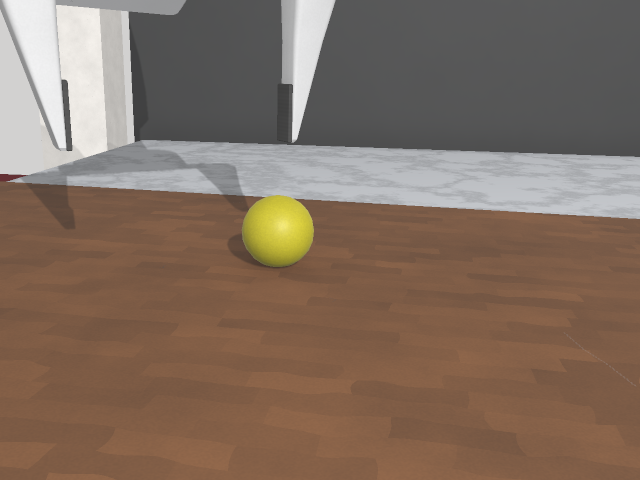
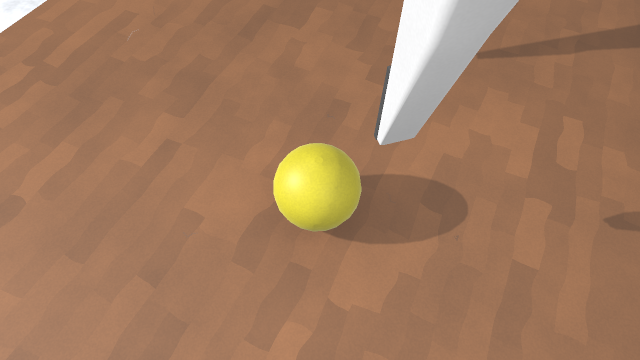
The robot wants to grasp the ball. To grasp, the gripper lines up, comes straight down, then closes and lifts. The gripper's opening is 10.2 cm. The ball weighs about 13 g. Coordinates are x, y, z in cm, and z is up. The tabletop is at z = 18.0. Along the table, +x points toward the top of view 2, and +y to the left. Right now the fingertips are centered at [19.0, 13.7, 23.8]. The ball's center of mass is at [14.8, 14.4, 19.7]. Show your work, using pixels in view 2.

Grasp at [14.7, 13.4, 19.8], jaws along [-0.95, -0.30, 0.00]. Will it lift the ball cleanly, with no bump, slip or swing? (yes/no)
Open fingertips: [305, 101] and [392, 312]
Their height above the table: 1.8 cm
Way in: clear.
The fingers overlap it by 1.6 cm from their tips.
Width at the pads: 3.4 cm
Once gripped, the pads press on it about 20° from head-on.
Weight: about 13 g
Center of mass: [317, 187], 0.9 cm horizontally from the middle of where it's gripped
The pads can hold that.
Answer: yes
